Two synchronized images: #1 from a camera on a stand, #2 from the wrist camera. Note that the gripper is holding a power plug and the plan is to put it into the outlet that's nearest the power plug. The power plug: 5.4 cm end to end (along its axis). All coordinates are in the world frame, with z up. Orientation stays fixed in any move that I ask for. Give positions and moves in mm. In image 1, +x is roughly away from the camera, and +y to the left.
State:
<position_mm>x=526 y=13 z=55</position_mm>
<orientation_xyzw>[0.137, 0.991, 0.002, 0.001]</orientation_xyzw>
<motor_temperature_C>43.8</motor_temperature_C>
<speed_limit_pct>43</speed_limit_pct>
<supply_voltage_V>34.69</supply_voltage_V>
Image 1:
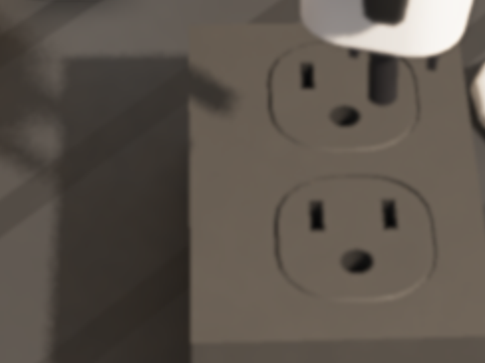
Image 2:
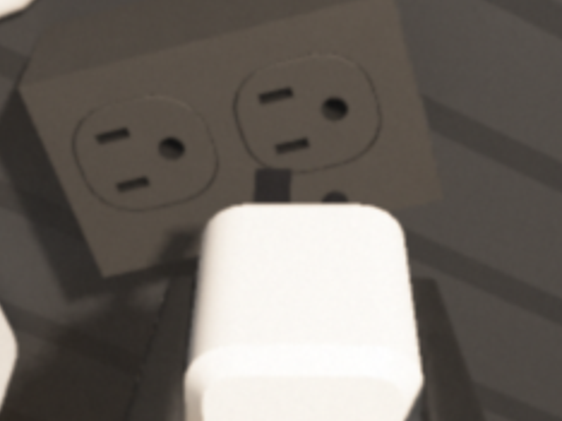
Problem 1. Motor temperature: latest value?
43.8 C
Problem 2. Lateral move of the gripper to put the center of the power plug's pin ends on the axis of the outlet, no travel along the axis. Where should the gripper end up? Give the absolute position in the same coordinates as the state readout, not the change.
x=526 y=17 z=55
